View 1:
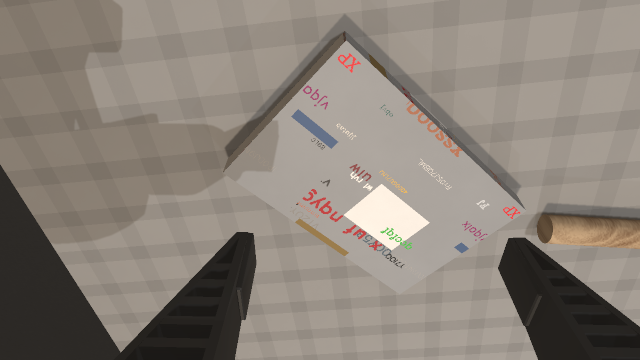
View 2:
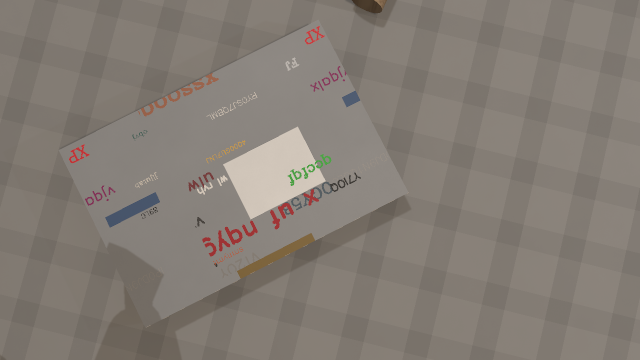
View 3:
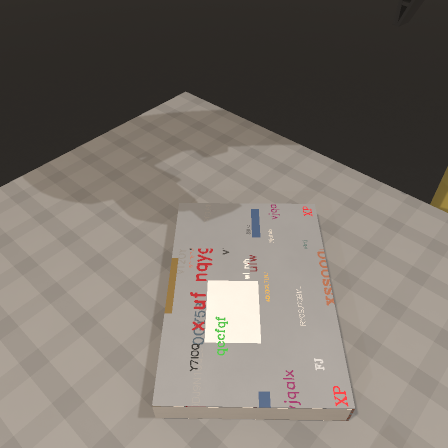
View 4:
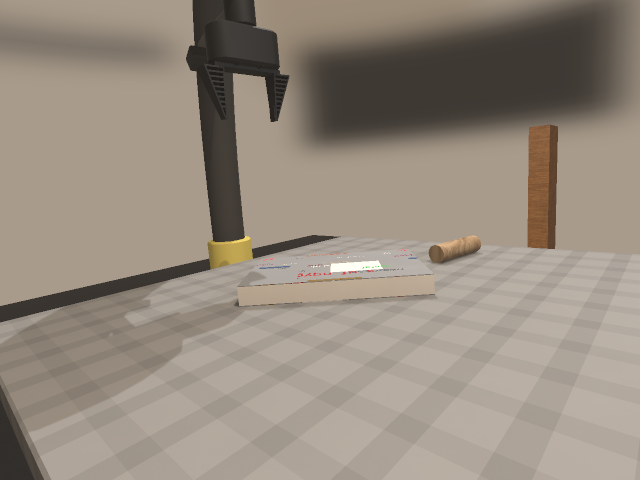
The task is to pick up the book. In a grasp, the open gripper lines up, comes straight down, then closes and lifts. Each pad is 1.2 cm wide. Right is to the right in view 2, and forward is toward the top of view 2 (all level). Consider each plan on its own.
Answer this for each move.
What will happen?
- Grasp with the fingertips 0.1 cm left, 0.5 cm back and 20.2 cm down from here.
It slips out as the fingers close.
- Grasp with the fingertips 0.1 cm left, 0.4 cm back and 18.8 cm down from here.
The fingers miss it, and close on air.
